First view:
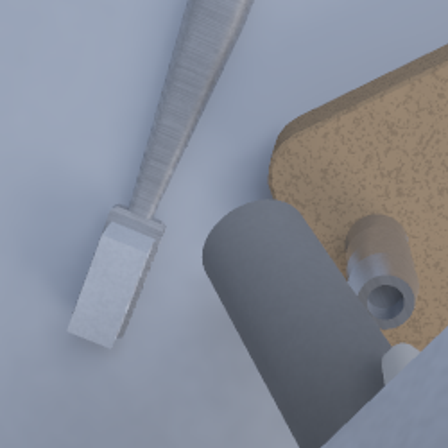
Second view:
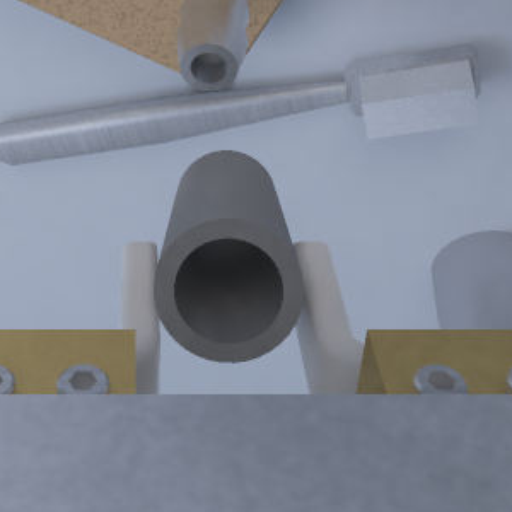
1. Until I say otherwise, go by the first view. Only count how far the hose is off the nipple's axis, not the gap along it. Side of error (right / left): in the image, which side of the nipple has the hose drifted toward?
Left

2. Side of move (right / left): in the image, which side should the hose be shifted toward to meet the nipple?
Right

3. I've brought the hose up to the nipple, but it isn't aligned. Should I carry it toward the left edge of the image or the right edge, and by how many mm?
The right edge, 19.3 mm

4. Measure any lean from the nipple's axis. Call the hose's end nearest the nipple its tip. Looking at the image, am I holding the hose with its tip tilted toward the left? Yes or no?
Yes

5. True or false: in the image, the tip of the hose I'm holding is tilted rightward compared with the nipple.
False

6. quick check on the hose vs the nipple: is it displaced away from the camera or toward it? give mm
toward the camera, 10.5 mm

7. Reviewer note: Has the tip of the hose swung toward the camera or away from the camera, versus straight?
The tip has swung 23° toward the camera.

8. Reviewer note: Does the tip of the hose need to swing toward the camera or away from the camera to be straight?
The tip needs to swing 23° away from the camera.

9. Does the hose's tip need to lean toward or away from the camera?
It needs to lean away from the camera.
